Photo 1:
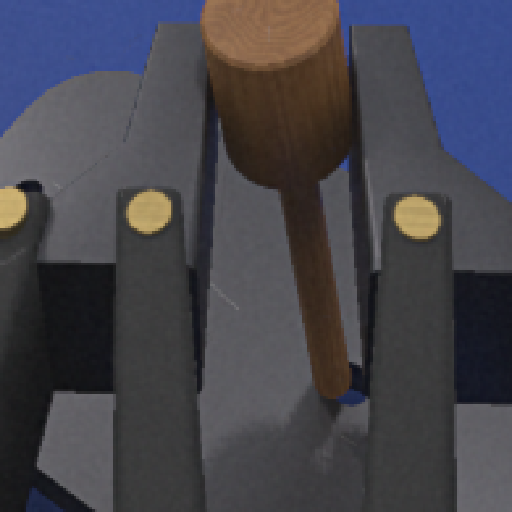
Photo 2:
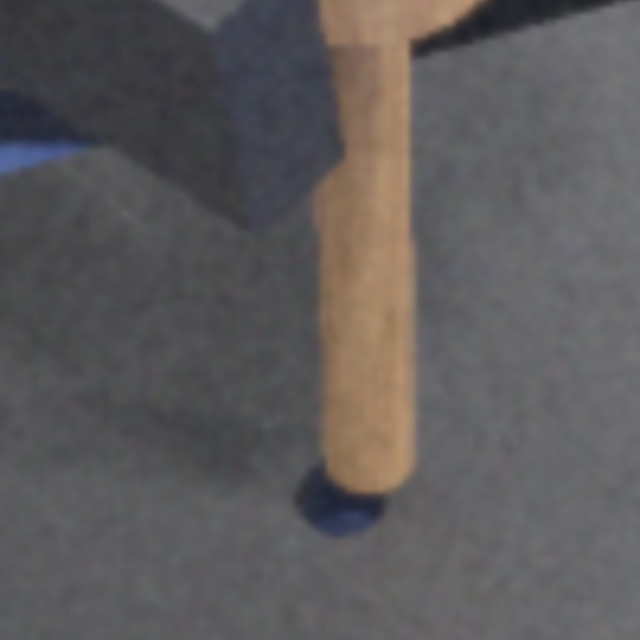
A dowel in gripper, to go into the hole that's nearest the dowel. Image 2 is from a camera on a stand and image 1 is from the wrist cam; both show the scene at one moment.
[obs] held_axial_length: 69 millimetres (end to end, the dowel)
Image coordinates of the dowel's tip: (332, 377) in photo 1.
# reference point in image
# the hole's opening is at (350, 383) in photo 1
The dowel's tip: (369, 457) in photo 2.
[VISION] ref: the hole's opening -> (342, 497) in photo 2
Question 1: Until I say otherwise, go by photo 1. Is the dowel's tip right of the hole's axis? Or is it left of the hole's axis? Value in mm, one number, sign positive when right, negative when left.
-2.6
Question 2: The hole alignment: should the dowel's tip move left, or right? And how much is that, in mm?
2.6 mm right
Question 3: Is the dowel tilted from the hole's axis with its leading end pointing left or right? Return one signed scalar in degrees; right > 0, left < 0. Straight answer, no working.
5
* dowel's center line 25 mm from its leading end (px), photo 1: (311, 260)
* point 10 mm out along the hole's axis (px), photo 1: (349, 338)
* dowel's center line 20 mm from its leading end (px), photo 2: (365, 257)
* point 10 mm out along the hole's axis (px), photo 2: (329, 409)
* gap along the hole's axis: 1.5 mm
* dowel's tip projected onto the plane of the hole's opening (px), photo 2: (370, 470)
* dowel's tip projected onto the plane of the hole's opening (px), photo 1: (332, 384)
